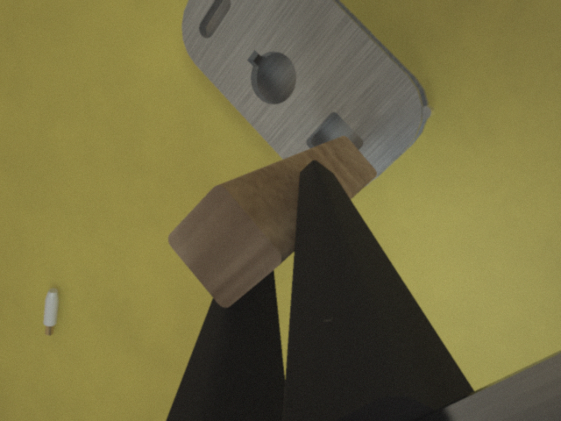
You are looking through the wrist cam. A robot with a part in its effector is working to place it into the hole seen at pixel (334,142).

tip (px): (342, 170)
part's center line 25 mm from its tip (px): (320, 185)
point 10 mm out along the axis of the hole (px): (326, 145)
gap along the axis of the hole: 26.8 mm
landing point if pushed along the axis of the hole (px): (361, 160)
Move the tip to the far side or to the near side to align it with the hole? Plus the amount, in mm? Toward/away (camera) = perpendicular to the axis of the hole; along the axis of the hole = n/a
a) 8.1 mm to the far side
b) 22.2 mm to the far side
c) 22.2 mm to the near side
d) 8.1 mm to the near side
a
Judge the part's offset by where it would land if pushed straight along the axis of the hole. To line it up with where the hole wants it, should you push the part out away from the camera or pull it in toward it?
Push out
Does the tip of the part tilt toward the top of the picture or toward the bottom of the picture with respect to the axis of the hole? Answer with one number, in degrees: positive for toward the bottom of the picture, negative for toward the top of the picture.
-1
